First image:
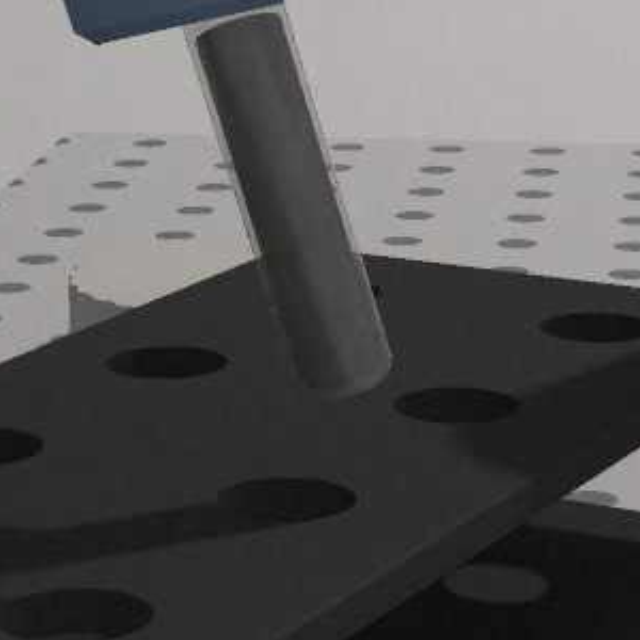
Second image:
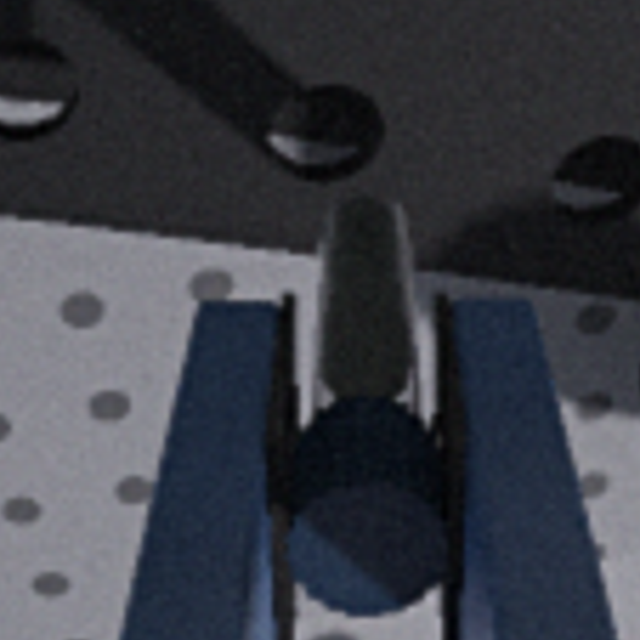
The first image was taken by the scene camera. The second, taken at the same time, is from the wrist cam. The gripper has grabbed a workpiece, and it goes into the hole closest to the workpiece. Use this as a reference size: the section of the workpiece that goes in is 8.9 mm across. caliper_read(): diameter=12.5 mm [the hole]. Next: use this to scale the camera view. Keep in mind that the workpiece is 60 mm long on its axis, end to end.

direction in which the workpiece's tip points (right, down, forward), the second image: [-0.03, -0.47, 0.88]
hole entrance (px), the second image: (327, 134)
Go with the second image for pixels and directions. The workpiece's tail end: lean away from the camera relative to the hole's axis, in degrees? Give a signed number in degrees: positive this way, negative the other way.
-15.7
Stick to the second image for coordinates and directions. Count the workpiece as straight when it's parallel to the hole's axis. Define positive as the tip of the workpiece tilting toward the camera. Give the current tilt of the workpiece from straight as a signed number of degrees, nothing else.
-15.7
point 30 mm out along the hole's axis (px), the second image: (372, 306)
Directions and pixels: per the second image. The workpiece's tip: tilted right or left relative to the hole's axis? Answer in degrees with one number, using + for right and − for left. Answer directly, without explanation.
+5.6
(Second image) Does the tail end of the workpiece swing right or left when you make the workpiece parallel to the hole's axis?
right
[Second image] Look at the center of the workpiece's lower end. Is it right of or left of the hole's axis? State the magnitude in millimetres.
1.3 mm right
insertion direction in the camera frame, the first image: [0.01, 0.97, 0.23]
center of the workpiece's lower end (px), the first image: (346, 380)
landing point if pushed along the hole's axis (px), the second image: (349, 171)
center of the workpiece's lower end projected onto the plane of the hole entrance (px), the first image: (346, 494)
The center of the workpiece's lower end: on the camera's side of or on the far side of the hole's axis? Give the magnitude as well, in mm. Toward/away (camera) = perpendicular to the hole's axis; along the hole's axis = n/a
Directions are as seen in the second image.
5.4 mm to the far side
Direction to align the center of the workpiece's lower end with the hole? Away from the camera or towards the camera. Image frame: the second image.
towards
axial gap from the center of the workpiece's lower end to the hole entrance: 10.5 mm
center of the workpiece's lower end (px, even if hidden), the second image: (365, 225)
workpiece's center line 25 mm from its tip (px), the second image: (365, 329)
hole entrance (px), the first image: (285, 499)
